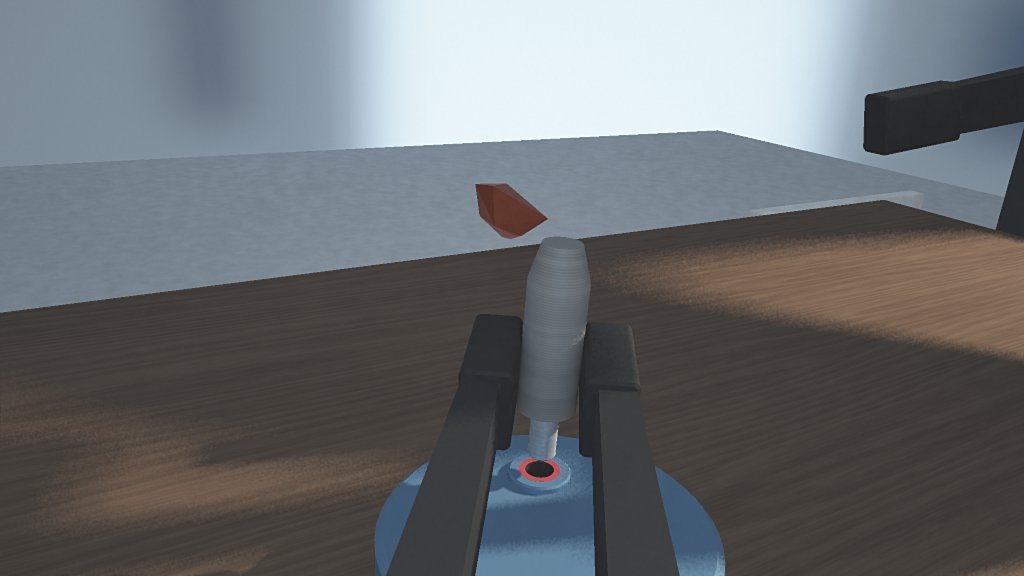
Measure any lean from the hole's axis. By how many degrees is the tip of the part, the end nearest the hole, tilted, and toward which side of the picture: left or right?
2° to the left
